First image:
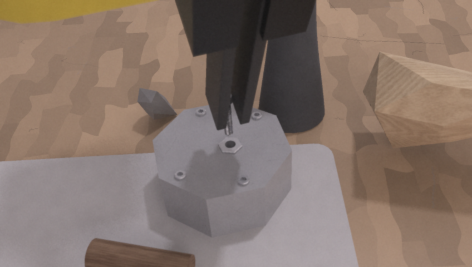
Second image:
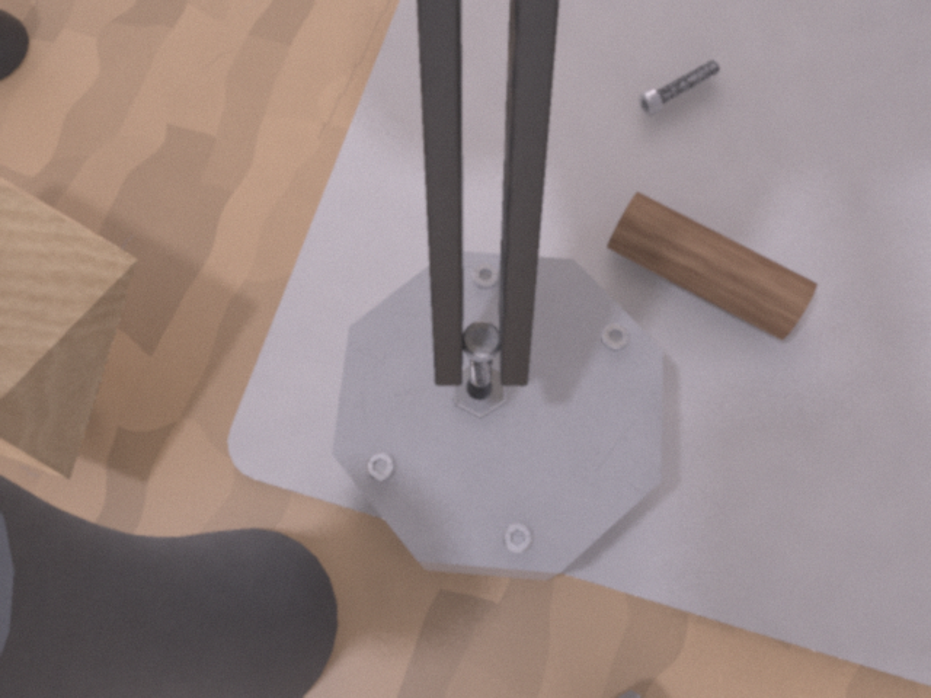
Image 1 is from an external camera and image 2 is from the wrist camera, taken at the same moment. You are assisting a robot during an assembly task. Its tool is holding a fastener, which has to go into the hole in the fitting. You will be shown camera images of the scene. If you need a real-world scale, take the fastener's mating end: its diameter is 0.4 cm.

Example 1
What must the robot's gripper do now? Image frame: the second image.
It's lined up and straight, so guide it straight in.
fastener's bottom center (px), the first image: (228, 133)
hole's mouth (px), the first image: (230, 144)
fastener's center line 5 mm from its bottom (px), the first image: (228, 125)
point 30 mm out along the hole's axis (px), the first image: (225, 94)
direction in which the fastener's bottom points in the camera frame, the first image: [0.06, 0.73, 0.68]
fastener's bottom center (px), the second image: (480, 376)
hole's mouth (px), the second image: (479, 387)
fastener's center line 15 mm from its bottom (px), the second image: (481, 351)
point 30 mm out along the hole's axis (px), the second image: (481, 336)
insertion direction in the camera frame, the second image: [0.01, 0.31, 0.95]
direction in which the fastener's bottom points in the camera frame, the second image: [0.01, 0.31, 0.95]
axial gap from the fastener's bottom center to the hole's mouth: 7.1 mm
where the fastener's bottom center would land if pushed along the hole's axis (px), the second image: (480, 387)
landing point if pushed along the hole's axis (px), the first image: (230, 144)
